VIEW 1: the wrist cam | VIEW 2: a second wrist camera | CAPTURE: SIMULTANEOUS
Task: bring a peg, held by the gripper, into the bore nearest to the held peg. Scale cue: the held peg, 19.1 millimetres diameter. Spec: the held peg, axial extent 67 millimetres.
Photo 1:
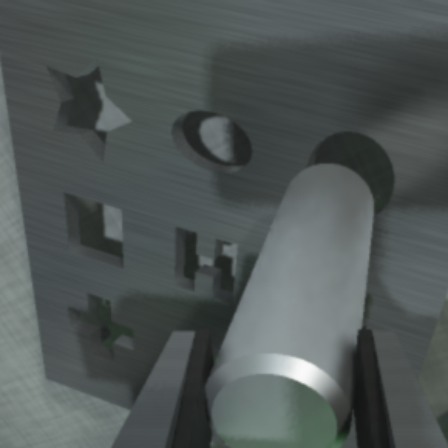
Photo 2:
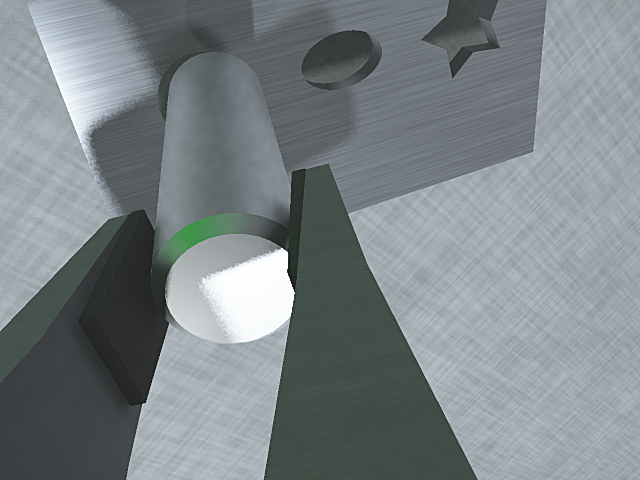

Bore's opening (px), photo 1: (349, 178)
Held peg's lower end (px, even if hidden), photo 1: (329, 205)
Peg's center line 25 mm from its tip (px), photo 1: (314, 261)
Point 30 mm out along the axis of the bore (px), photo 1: (304, 227)
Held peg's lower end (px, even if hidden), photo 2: (216, 96)
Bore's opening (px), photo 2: (203, 97)
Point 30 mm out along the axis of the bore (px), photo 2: (240, 149)
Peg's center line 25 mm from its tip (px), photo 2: (220, 144)
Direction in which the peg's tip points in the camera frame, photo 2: [-0.17, -0.53, 0.83]
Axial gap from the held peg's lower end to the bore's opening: 9.5 mm
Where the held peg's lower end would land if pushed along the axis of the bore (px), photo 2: (205, 82)
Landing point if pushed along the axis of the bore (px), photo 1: (341, 191)

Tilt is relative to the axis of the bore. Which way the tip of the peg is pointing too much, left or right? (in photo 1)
It points too much to the left.

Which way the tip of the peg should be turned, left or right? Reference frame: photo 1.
It should be turned to the right.

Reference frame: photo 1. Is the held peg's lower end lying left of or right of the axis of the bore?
Left

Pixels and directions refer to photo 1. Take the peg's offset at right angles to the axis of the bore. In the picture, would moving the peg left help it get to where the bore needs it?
No

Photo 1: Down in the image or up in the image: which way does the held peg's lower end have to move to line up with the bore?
Up

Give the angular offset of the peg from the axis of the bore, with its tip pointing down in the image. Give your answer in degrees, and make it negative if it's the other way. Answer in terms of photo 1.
-3

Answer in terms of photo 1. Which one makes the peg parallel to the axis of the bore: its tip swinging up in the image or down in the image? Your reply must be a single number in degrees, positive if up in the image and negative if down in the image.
-3

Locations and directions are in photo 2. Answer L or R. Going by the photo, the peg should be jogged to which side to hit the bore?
L

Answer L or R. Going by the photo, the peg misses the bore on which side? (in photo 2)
R
